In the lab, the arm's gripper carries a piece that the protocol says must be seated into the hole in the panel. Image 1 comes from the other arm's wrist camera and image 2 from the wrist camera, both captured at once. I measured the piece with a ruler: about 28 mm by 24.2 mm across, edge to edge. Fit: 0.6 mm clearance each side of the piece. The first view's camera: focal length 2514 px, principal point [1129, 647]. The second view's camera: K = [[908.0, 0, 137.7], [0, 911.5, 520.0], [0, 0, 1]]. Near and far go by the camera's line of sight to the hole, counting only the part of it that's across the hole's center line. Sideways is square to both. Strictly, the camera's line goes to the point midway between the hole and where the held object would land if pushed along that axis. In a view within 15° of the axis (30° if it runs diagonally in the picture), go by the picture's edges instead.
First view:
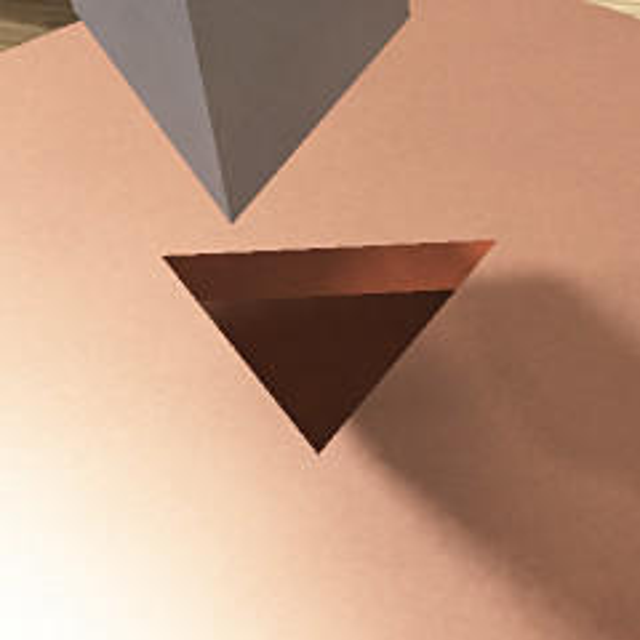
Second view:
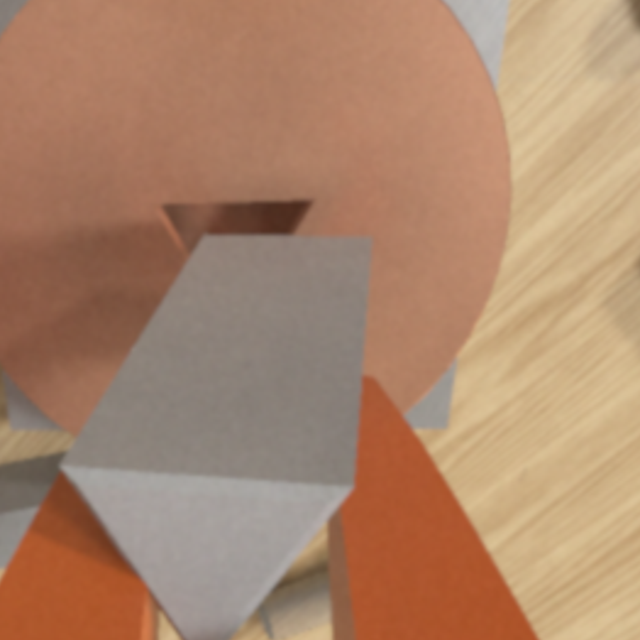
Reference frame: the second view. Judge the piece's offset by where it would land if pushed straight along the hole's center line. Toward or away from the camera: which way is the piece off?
Away from the camera
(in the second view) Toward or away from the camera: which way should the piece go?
Toward the camera
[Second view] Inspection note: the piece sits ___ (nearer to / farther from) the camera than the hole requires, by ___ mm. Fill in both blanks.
Farther from, 1.2 mm
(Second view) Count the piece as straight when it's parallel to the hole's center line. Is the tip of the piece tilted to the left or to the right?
The tip is tilted to the right.
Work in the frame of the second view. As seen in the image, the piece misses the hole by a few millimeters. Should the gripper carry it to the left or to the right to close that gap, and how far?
To the left, 9.1 mm
